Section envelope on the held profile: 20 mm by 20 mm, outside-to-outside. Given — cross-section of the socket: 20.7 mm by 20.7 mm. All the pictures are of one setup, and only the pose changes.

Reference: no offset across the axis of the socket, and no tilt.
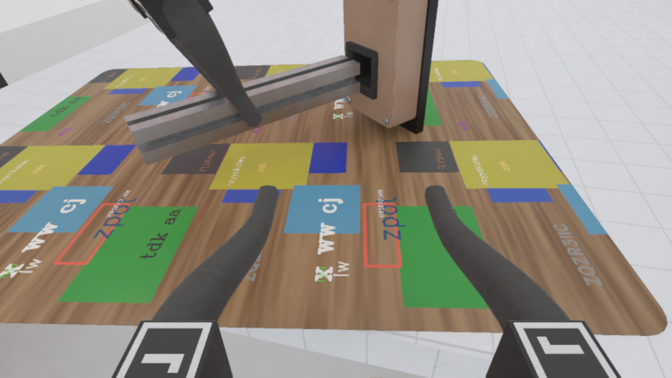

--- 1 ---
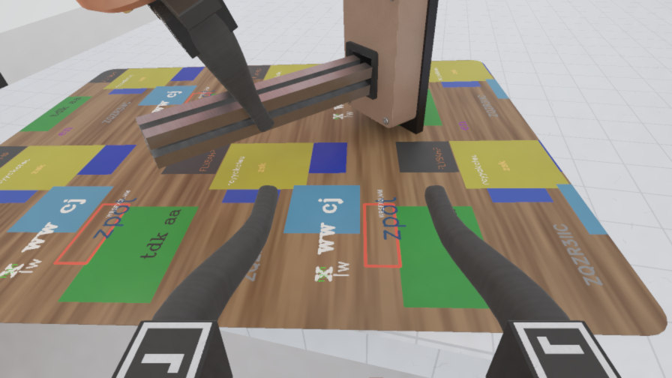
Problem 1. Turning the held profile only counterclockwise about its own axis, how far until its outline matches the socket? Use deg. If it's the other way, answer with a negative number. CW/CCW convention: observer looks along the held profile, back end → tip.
8

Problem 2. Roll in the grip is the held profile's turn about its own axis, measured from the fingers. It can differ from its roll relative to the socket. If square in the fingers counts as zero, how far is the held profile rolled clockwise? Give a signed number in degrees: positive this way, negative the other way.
0

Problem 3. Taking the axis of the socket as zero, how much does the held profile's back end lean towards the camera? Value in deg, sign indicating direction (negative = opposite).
0
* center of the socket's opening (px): (360,70)

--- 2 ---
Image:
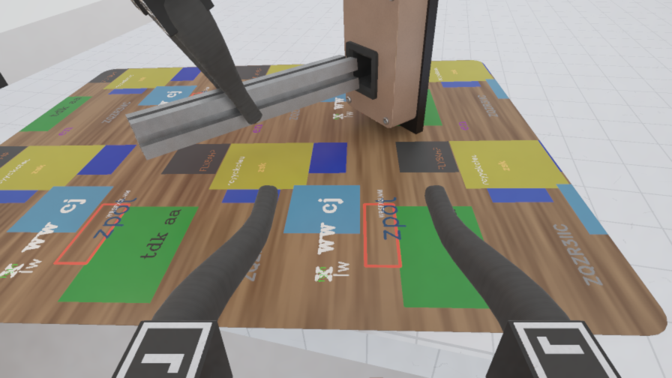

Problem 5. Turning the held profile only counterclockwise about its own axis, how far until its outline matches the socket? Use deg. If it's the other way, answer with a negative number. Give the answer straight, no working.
-8

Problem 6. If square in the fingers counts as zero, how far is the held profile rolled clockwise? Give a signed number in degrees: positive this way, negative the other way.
-8

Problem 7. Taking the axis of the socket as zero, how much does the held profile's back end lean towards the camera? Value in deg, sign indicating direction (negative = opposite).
0
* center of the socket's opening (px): (360,70)

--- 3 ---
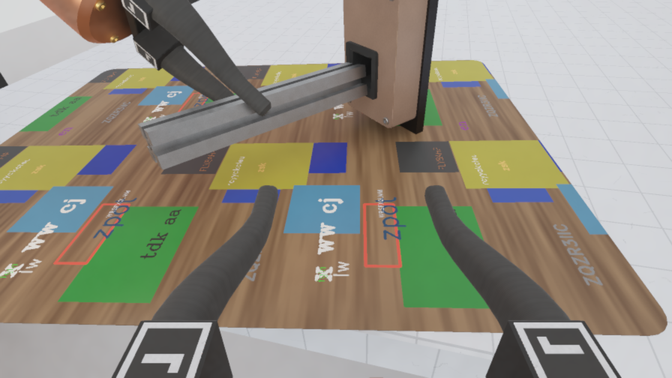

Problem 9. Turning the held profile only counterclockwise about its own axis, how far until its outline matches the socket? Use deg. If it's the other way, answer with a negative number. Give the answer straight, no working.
-9

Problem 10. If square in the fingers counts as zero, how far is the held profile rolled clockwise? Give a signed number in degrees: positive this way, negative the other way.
30

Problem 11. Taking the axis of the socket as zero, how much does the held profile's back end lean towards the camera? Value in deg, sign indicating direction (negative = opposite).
5
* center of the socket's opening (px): (360,70)

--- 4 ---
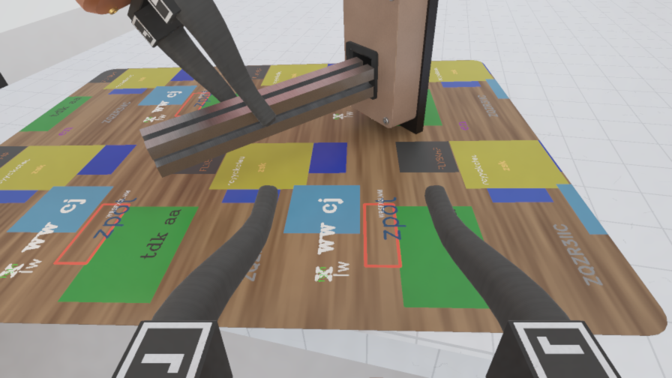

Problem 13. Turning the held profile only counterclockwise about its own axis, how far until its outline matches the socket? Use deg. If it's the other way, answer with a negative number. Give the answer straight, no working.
5

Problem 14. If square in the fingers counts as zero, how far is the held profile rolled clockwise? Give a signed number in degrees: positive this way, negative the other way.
30

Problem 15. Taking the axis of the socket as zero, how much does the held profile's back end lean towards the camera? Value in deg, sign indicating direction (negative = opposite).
-5
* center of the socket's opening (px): (360,70)

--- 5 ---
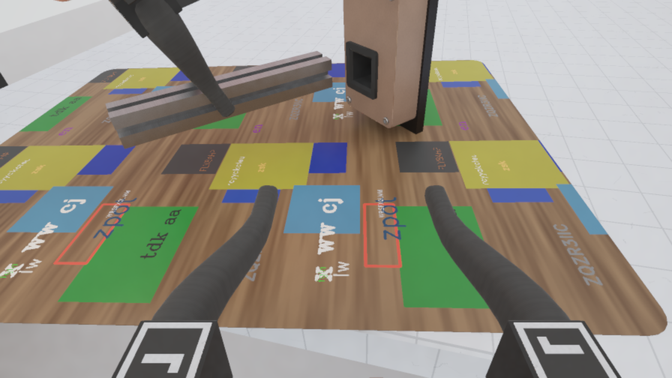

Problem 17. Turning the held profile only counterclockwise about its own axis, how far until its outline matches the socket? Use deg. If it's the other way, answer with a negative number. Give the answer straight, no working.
2

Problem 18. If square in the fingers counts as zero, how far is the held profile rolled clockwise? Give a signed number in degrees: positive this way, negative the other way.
0

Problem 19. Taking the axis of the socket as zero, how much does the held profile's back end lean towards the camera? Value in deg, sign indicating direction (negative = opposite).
-3
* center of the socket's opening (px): (360,70)

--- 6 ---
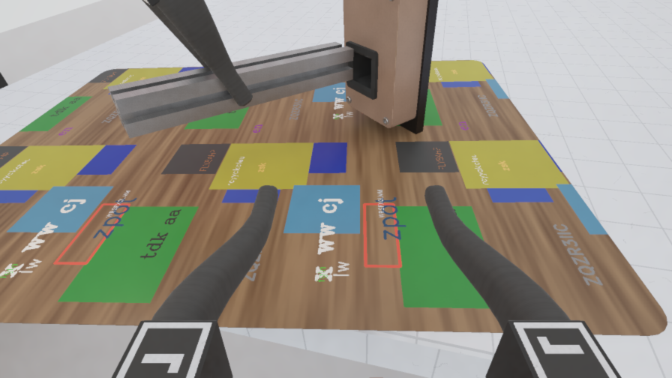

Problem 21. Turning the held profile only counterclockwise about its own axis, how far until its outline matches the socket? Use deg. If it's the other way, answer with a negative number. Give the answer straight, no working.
0

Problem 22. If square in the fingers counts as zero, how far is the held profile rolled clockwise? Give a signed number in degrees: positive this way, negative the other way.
0

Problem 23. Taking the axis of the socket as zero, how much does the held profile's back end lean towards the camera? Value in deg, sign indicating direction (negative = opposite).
2
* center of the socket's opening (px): (360,70)

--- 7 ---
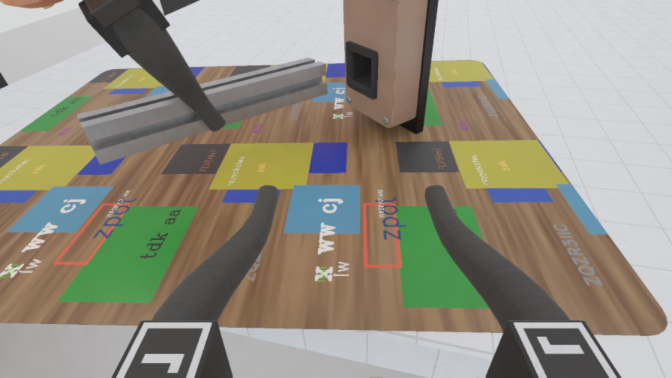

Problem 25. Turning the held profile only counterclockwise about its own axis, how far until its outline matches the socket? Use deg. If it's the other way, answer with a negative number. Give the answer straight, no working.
-3

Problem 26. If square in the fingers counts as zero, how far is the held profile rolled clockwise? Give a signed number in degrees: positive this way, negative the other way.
-12

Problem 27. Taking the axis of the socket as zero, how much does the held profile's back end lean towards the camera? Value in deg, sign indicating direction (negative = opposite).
4
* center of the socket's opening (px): (360,70)
